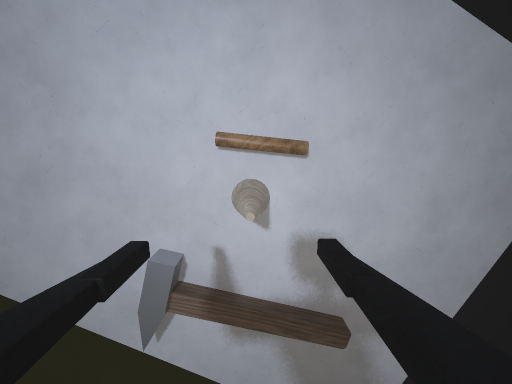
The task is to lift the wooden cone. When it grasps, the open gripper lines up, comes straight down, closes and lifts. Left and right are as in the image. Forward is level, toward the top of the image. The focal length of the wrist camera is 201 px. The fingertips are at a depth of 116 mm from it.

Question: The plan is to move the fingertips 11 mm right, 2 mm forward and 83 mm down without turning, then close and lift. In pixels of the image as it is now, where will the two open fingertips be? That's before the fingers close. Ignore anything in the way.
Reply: [203, 208] and [301, 207]

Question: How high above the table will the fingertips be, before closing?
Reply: 47 mm

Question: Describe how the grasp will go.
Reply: It's held firmly, and lifts cleanly.

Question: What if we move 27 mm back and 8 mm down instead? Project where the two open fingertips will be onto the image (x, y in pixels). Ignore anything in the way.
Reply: [159, 283] and [311, 281]

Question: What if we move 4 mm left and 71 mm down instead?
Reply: [183, 214] and [287, 213]

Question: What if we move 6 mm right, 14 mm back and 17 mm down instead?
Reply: [173, 258] and [316, 255]

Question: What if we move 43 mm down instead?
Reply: [177, 224] and [299, 223]
